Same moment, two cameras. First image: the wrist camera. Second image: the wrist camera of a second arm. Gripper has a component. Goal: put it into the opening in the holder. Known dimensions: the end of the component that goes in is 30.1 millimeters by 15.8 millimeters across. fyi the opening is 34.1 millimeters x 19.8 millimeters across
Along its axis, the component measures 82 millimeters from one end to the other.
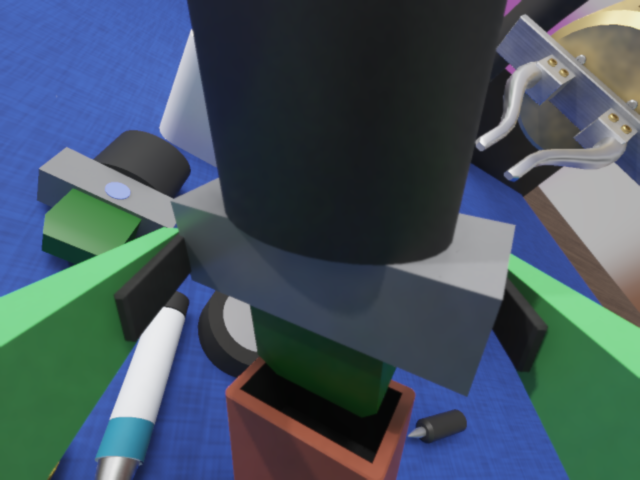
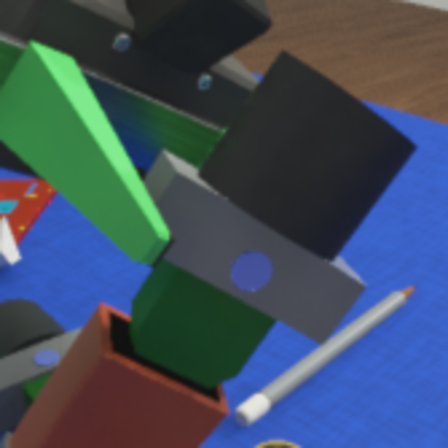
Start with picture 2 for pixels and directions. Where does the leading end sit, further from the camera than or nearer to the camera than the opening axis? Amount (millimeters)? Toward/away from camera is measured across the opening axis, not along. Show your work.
Picture 2: leading end at (169, 360), opening at (164, 356)
Picture 1: leading end at (329, 375), opening at (321, 391)
Let g be the gap along the axis, d the offset away from picture 2's camera, and s the offset to the right in picture 2
s ≈ 1.7 mm
In picture 2 it looks 0.1 mm out along the axis: 0.9 g + 0.43 d = 0.1
In picture 1 it looks 3.7 mm out along the axis: 0.66 g - 0.48 d + 0.59 s = 3.7
Solving: g = 1.7 mm, d = -3.3 mm
Answer: 3.3 mm nearer
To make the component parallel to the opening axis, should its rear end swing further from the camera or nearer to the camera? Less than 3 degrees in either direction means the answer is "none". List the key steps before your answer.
If it were straight, the component would be seen about 64° from end-on
It's seen about 71° from end-on
Its rear end leans 71 - 64 = 7° further from the camera, so its leading end points nearer to the camera
Answer: nearer
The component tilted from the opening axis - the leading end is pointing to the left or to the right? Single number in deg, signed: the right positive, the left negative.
+4
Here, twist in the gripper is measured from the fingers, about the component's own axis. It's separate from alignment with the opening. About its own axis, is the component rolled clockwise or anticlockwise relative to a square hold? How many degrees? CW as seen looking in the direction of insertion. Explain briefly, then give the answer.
Across its leading end, its midline runs from (132, 342) to (205, 377)
Square in the fingers, that would run from (139, 353) to (198, 366)
So it's rolled about 26° clockwise
Answer: 26 degrees clockwise
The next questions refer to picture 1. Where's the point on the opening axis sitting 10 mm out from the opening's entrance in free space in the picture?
(323, 359)
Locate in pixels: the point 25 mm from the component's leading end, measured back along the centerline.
(329, 298)
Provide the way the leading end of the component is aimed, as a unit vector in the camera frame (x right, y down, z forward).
[0.01, 0.85, 0.53]
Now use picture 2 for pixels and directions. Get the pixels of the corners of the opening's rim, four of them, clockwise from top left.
(108, 310), (211, 361), (220, 404), (111, 351)
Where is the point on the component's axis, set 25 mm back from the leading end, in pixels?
(221, 283)
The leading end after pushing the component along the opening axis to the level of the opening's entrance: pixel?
(166, 364)
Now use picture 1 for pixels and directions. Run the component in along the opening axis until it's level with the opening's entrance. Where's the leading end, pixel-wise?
(328, 380)
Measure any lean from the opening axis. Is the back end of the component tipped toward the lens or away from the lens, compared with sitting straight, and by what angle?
Toward the lens, 7°
